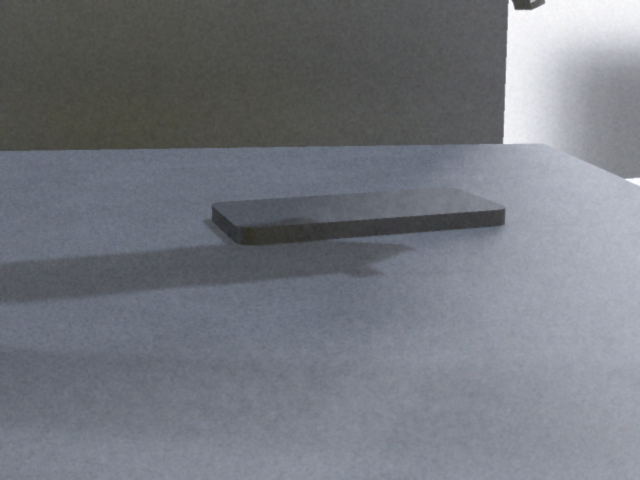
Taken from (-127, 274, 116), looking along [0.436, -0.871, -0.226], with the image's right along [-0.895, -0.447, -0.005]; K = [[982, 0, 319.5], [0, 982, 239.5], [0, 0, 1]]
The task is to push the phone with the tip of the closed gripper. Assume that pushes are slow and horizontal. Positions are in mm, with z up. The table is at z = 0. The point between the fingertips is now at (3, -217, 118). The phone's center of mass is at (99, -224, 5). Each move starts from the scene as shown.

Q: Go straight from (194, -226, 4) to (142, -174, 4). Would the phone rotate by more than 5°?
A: Yes

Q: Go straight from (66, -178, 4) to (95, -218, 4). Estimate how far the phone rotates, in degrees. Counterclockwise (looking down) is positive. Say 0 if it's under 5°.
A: 0
